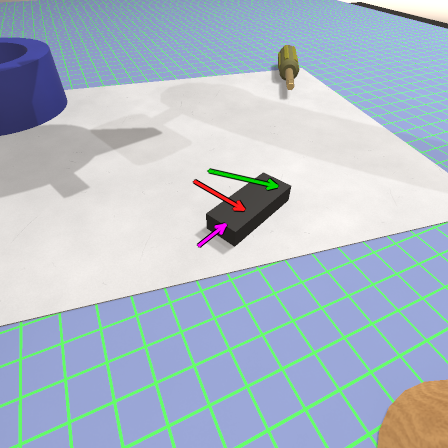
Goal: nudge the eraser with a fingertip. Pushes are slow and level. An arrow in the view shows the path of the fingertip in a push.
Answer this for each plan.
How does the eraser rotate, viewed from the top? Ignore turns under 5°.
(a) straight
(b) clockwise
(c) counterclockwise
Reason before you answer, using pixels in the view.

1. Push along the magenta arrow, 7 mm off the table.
Center of mass: (250, 206)
Path: (199, 245) to (224, 225)
The line of the push goes through the center of mass.
That leaves almost no lever to turn it.
Answer: a
